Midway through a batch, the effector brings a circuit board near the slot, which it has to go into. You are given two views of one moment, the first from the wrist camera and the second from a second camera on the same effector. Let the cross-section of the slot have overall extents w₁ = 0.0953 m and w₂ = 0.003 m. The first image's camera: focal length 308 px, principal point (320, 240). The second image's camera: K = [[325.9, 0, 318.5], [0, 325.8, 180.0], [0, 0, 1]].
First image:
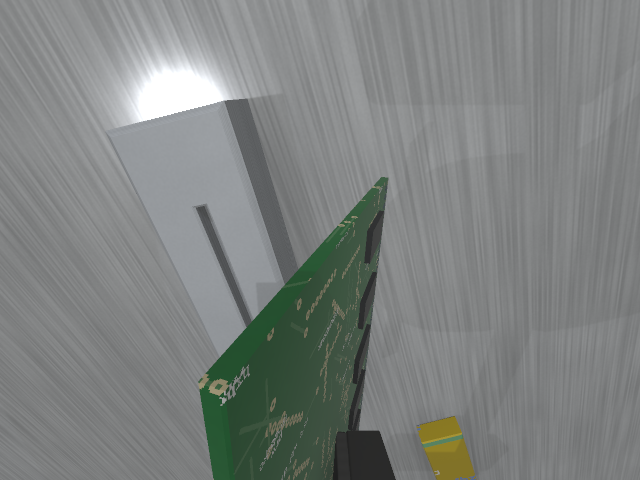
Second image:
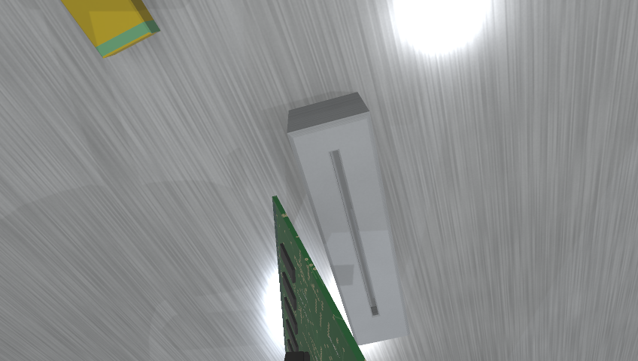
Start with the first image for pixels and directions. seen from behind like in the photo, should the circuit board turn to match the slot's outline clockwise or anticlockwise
anticlockwise
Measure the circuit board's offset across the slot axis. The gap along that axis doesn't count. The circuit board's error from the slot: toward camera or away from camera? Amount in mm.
Toward camera, 11.2 mm.
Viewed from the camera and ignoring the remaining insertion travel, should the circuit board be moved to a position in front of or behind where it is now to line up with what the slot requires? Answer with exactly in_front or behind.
behind
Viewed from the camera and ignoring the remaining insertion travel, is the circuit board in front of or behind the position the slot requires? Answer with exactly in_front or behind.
in_front
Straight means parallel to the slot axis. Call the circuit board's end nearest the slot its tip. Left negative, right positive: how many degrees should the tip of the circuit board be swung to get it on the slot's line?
-20°
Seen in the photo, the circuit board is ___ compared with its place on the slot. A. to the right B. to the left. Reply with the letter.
A
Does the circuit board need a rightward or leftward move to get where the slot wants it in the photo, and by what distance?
Leftward, 33.5 mm
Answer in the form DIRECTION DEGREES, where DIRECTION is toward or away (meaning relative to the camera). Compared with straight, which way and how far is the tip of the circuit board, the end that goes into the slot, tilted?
away 3
